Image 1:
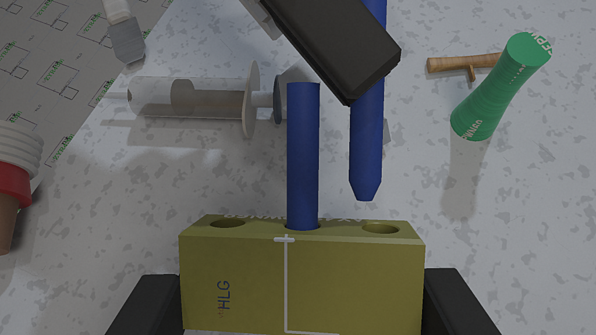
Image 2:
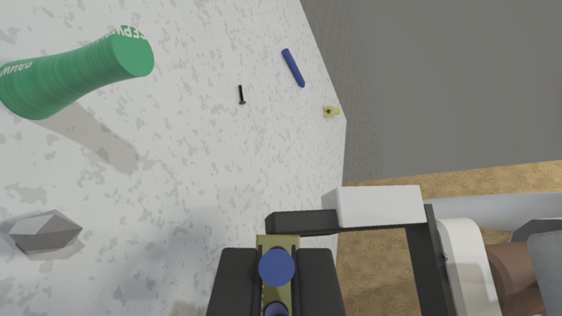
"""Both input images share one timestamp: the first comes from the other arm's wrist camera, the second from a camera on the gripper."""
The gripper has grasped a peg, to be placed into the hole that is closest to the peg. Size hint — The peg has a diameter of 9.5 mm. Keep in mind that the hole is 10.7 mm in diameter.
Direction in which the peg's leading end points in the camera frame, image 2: [-0.02, 0.32, 0.95]
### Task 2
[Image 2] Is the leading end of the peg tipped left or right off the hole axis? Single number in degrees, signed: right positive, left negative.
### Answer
2
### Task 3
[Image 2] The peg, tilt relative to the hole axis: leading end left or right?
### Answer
Right
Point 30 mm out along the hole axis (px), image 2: (280, 255)
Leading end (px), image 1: (364, 200)
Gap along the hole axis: 8.1 mm
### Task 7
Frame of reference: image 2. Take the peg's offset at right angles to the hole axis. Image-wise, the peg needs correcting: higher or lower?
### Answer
Higher
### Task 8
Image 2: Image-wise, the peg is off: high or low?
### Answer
Low
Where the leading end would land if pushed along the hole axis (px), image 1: (363, 226)
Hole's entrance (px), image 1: (379, 227)
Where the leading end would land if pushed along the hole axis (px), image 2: (276, 269)
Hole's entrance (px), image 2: (277, 258)
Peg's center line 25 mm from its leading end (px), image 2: (276, 268)
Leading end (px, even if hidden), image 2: (276, 269)
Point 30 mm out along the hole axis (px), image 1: (383, 124)
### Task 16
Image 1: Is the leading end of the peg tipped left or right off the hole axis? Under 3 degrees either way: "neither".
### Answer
neither
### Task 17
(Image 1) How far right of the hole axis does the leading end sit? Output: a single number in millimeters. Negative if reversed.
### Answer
-4.7
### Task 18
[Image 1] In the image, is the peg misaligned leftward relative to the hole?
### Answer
Yes
